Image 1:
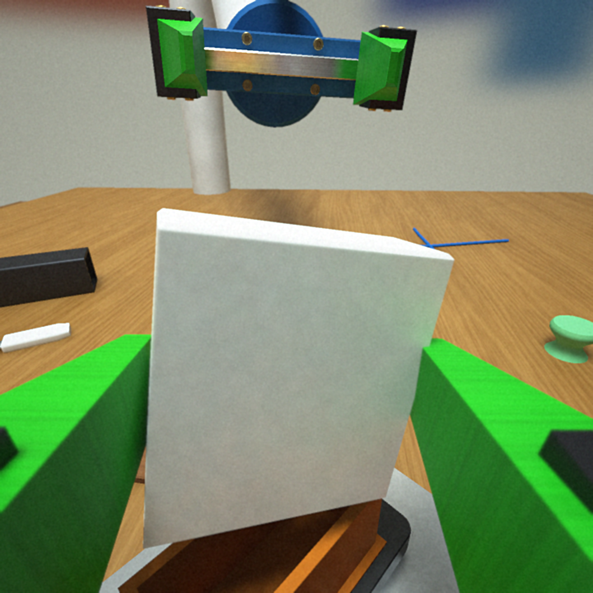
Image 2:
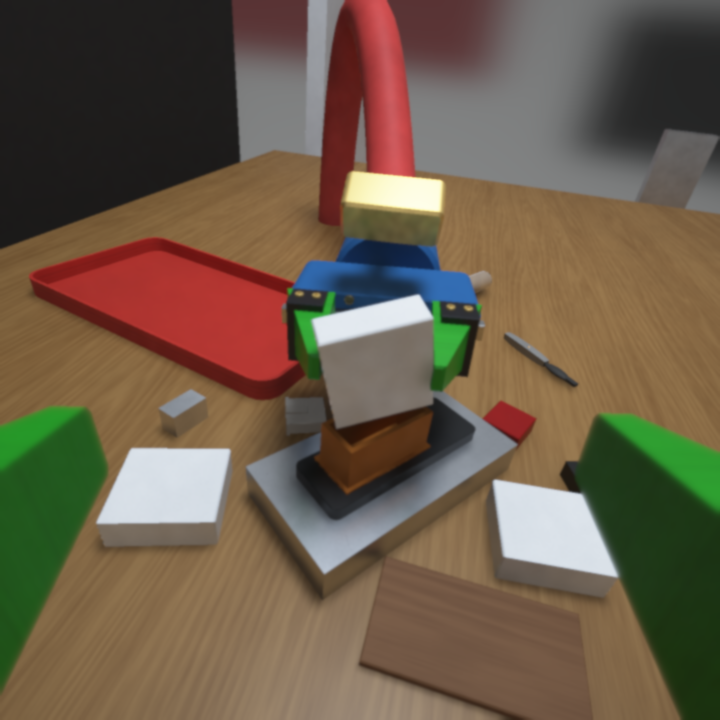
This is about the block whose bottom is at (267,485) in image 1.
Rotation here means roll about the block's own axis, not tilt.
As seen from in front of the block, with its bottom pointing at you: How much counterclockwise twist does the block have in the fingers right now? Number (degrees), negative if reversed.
-19.5

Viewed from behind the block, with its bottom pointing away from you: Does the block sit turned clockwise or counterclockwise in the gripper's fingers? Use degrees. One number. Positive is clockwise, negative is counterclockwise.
-19.5

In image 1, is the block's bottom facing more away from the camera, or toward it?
Away

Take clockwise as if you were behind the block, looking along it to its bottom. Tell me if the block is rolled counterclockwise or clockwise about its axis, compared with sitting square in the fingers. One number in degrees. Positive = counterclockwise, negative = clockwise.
19.5

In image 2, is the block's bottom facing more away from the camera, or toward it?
Away
